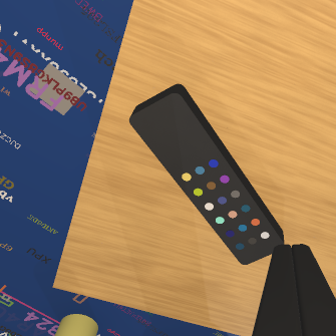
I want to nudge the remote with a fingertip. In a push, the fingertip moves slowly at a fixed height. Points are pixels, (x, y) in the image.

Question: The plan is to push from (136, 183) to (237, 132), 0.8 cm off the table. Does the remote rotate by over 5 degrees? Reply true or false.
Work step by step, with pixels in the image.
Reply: In the image, it goes mostly right.
The center of mass is at (214, 183).
The push's line passes above the center of mass.
Pushing right, above the center of mass, turns it clockwise.
Answer: true
